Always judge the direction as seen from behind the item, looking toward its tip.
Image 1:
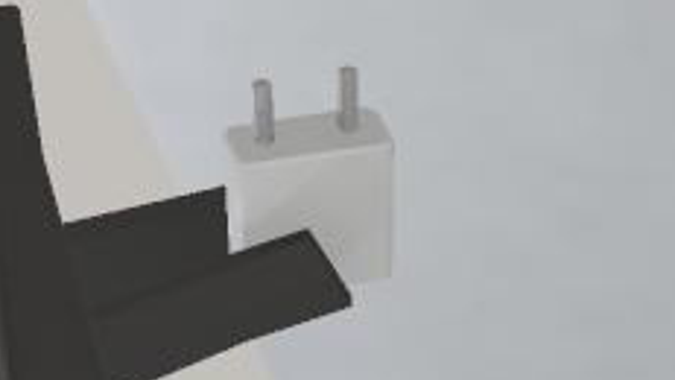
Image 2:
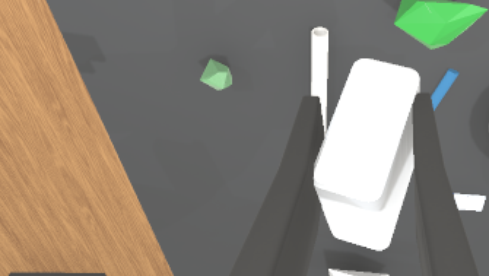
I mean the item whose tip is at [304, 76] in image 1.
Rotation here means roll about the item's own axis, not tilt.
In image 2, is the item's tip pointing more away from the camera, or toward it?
Away
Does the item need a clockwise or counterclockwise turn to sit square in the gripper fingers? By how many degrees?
Counterclockwise, 17 deg
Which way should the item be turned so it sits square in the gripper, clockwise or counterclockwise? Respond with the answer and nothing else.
Counterclockwise
